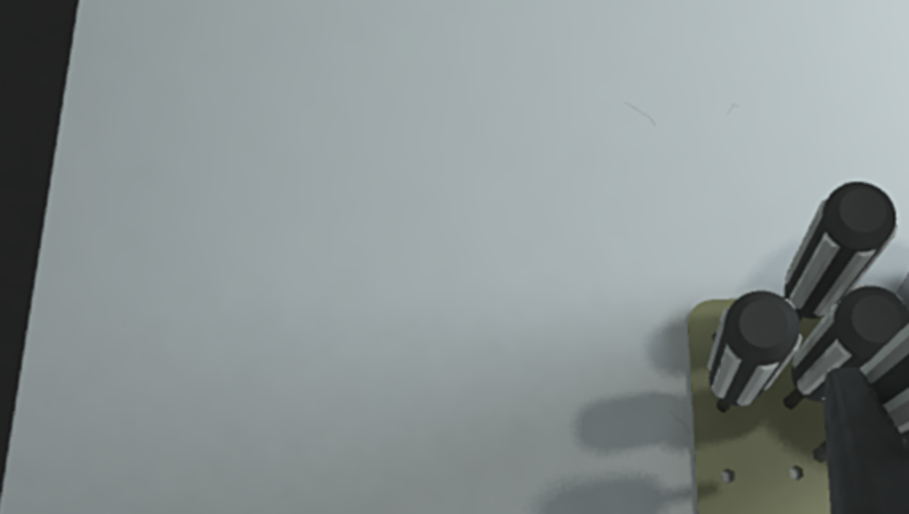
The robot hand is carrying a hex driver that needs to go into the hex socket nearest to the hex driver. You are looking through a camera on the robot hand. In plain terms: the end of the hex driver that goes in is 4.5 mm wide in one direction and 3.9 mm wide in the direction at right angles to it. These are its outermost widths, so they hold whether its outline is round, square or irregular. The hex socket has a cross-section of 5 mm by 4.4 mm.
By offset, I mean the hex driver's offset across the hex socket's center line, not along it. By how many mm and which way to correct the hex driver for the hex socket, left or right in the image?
5 mm right
